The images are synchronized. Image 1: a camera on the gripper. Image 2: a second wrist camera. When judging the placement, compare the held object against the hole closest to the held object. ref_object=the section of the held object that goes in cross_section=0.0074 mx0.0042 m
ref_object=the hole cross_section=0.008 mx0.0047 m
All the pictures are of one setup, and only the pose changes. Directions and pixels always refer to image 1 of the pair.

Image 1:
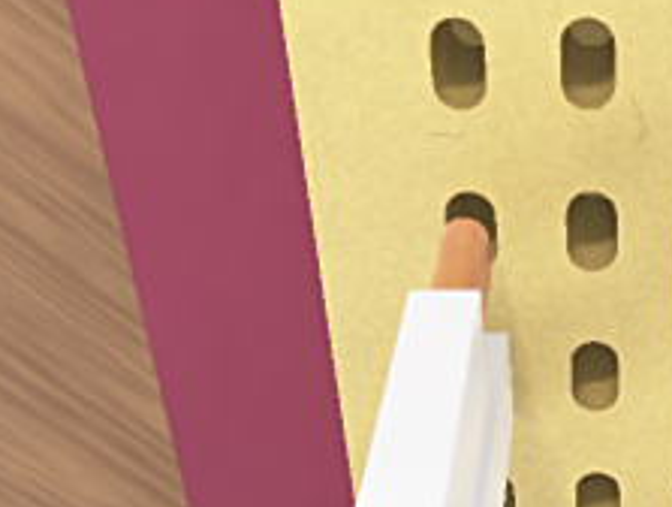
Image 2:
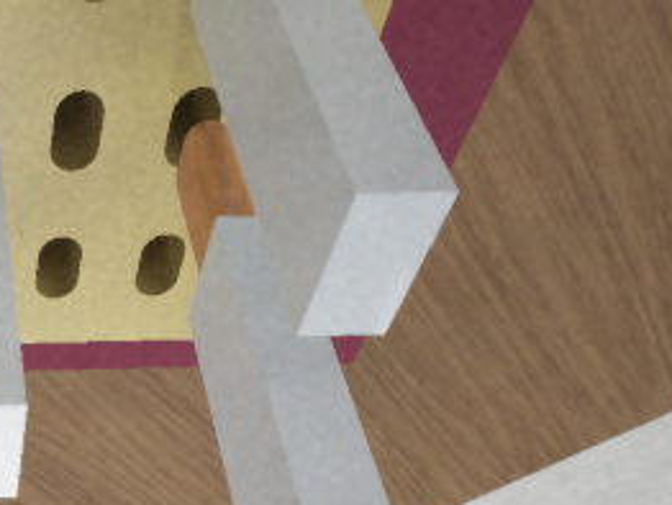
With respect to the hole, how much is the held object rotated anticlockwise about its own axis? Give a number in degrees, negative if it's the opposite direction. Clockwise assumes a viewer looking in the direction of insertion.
0
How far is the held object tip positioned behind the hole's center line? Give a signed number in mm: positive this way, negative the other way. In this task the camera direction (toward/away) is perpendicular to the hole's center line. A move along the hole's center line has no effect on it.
0
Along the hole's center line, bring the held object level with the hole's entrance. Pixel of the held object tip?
(471, 232)
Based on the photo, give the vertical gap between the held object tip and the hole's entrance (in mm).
5

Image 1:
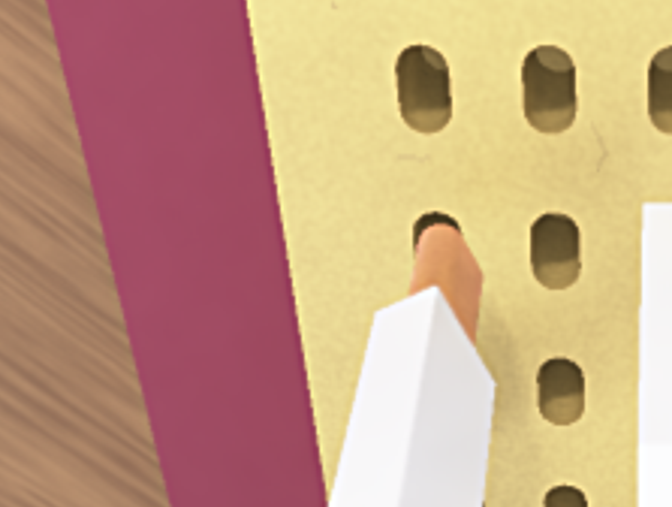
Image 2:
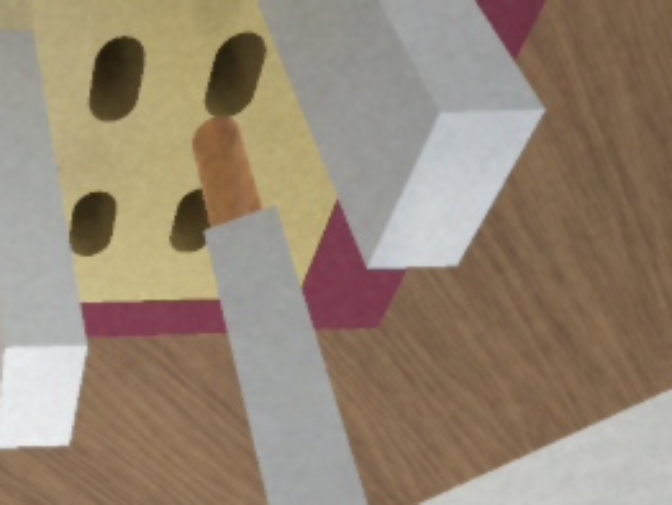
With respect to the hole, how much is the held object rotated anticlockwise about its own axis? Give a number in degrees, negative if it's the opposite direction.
24
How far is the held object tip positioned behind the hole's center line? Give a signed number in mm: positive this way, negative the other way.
-3
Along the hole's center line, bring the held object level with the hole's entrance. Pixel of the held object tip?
(460, 224)
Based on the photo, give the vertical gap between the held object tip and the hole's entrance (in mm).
7

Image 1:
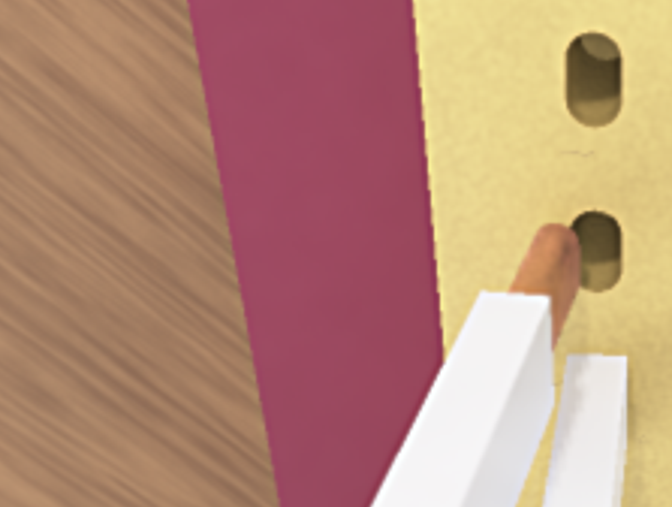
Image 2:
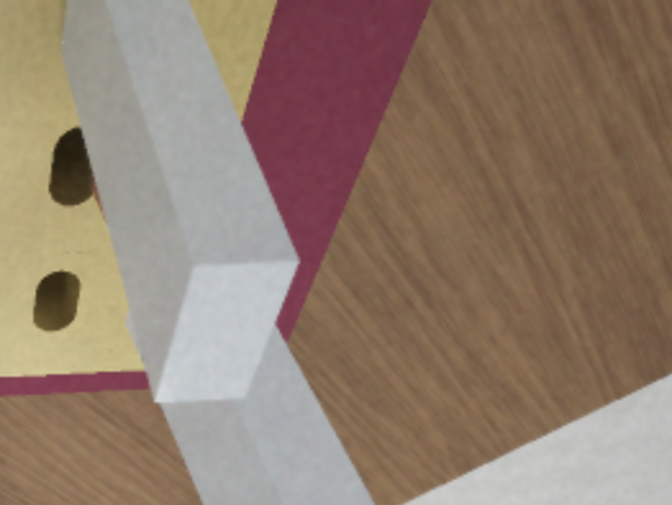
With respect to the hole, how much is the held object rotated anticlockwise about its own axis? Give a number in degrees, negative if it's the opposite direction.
0
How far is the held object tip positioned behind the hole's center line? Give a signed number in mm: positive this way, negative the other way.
1
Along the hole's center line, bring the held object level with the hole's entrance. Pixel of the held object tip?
(558, 258)
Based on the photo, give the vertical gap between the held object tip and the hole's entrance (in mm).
0

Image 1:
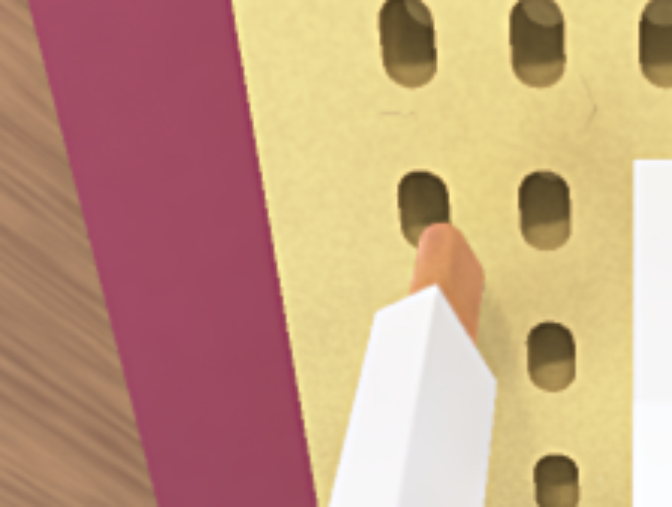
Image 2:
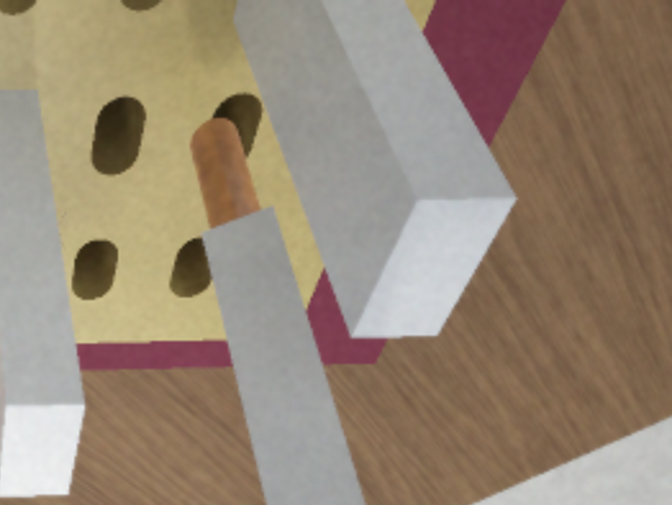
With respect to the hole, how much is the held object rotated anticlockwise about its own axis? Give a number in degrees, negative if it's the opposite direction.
25
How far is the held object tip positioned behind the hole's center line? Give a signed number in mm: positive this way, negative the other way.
1
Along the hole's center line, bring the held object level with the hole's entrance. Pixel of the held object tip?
(458, 228)
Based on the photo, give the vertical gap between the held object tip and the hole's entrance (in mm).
6

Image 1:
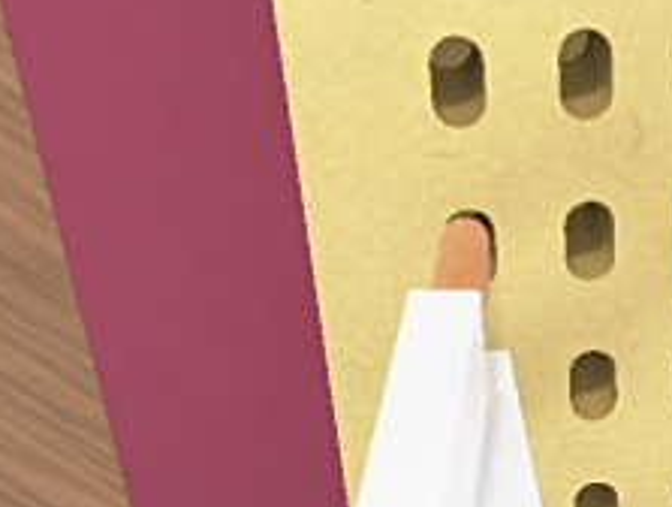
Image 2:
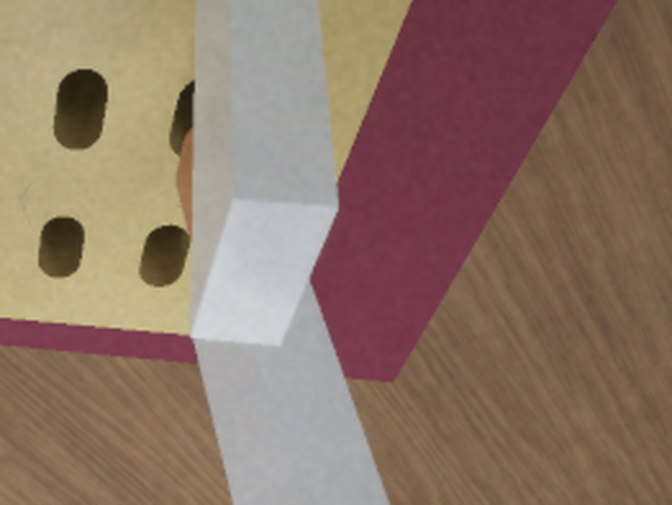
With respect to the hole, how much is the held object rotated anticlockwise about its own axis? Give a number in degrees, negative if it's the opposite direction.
0
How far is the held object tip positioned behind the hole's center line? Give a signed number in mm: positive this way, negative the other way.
-1
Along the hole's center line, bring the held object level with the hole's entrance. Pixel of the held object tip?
(463, 237)
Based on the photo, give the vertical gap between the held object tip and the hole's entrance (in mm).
4
